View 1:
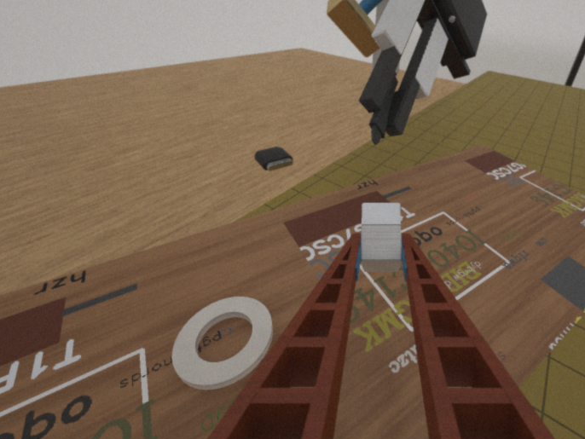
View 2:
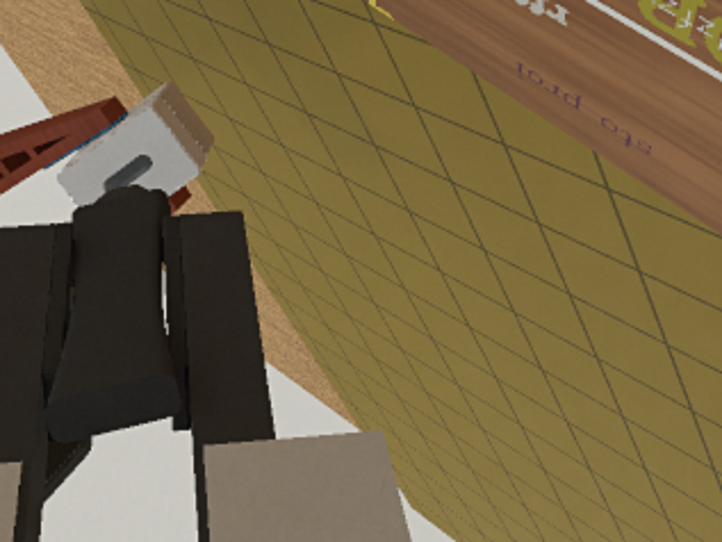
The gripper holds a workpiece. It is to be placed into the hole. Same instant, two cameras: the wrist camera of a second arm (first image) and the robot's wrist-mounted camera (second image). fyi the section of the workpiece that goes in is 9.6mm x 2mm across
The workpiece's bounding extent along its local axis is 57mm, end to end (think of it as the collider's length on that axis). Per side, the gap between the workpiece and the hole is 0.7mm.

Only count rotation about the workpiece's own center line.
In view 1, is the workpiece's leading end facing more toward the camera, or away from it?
Toward

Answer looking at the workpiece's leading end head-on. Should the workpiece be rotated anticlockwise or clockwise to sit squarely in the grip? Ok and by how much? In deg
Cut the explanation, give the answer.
10.1° anticlockwise
